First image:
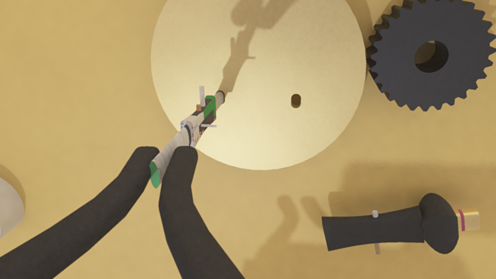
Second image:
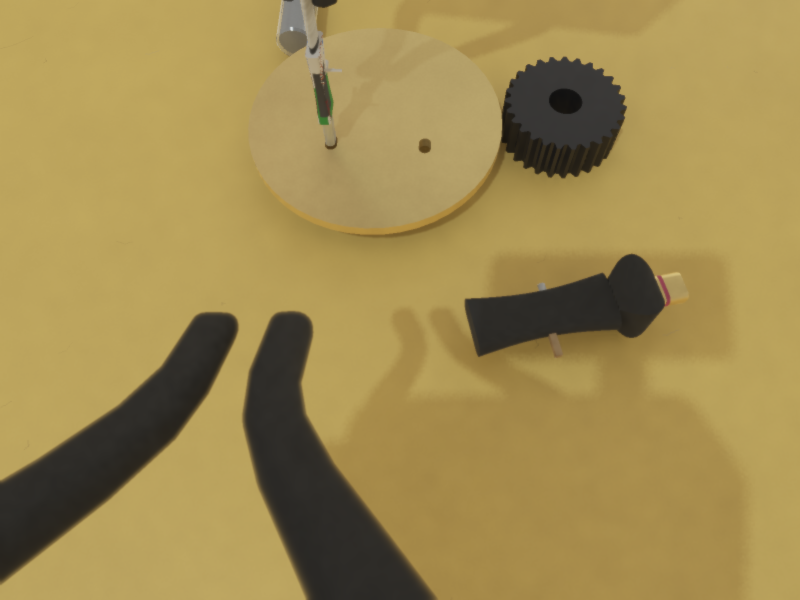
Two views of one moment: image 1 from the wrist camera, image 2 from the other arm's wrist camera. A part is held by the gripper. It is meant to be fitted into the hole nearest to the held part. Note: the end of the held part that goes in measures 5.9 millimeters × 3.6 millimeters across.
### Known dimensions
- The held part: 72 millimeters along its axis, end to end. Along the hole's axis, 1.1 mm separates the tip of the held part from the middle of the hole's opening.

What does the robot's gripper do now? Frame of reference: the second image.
It's lined up and straight, so guide it straight in.
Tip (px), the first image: (219, 97)
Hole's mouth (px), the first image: (220, 97)
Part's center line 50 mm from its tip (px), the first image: (181, 142)
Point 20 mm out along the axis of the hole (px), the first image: (208, 111)
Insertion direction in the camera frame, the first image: [0.18, -0.40, 0.90]
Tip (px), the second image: (330, 140)
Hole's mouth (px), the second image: (331, 142)
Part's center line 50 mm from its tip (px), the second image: (311, 28)
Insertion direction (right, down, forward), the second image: [0.02, 0.43, 0.90]
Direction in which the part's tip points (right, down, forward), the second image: [0.02, 0.43, 0.90]
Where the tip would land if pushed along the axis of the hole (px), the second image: (331, 141)
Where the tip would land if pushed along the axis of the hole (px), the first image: (220, 97)
